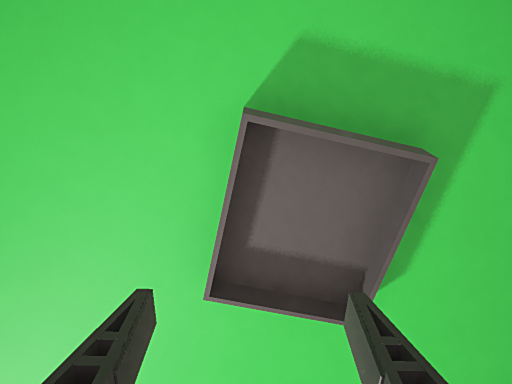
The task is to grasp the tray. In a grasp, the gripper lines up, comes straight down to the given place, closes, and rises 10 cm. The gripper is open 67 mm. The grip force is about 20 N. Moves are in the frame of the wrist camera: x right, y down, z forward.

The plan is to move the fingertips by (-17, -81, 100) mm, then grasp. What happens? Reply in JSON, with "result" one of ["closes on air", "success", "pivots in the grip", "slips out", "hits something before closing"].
{"result": "hits something before closing"}

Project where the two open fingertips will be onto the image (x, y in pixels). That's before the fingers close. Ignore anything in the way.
(175, 129) and (279, 131)

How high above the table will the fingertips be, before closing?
2 mm

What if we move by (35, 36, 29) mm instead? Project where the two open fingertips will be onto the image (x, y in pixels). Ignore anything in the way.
(254, 366) and (407, 369)

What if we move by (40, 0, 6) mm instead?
(269, 300) and (451, 304)

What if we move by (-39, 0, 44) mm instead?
(100, 275) and (239, 277)

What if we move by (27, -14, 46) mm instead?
(238, 246) and (374, 248)

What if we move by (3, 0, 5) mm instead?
(167, 301) and (350, 304)

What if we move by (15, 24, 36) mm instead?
(212, 332) and (358, 335)

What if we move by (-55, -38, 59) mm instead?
(84, 195) and (211, 197)
